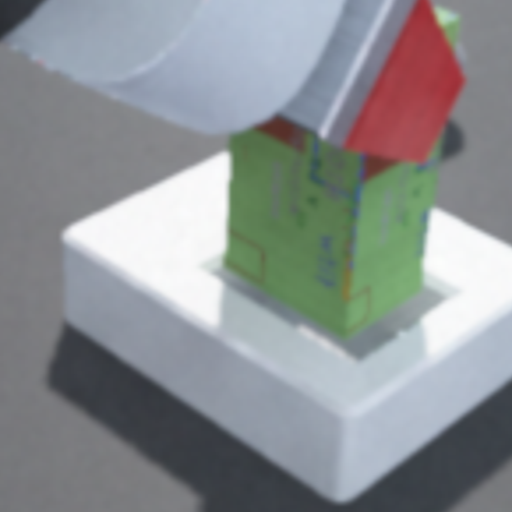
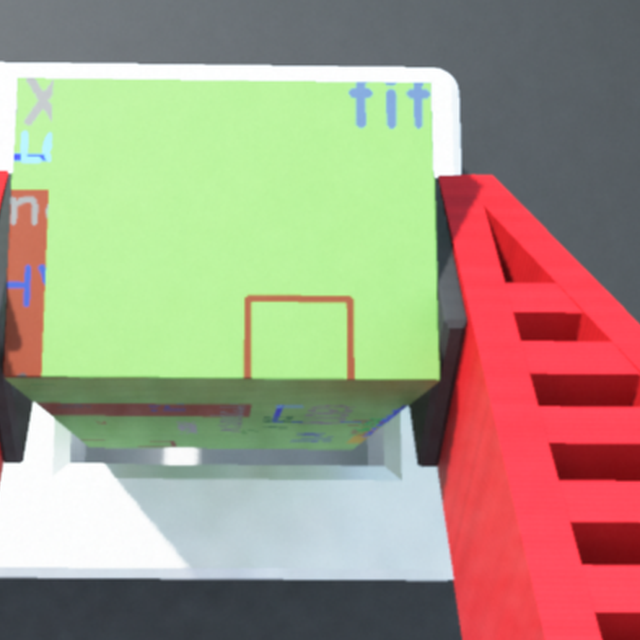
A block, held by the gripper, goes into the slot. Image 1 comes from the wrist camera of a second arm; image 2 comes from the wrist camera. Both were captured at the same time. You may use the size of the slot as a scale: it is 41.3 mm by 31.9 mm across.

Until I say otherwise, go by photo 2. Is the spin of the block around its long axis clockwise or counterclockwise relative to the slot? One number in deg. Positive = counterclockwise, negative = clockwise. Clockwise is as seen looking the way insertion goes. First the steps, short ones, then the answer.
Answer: Across its tip, its midline runs from [92, 353] to [351, 355]
Matched to the slot, that would run from [92, 353] to [351, 355]
So it's rolled about 0°
Answer: 0
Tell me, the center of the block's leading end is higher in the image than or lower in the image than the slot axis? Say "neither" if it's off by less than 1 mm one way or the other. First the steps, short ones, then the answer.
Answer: Tip at [222, 354], slot at [228, 342]
Gap along the axis ≈ 0.1 mm
Pushed straight in, it lands at [222, 354]
Its miss has a component of 12.7 px toward the bottom of the picture
Scale that way ≈ 7.48 px/mm
Offset = 12.7 / 7.48 = 1.7 mm
Answer: Lower
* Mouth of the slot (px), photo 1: [330, 278]
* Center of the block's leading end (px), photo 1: [321, 279]
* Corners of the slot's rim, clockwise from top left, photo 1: [206, 266], [307, 211], [453, 291], [355, 355]
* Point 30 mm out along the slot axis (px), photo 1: [341, 156]
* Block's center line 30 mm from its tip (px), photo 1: [333, 156]
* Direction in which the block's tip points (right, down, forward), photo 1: [-0.07, 0.83, 0.55]
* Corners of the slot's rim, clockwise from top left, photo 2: [76, 223], [382, 226], [386, 464], [67, 462]
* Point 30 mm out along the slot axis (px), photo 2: [230, 293]
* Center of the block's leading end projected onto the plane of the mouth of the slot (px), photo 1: [321, 280]
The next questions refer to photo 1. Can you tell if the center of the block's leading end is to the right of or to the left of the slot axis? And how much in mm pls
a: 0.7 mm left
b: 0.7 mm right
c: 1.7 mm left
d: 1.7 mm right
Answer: c
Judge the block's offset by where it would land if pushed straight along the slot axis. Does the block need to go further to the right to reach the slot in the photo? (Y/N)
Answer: Y
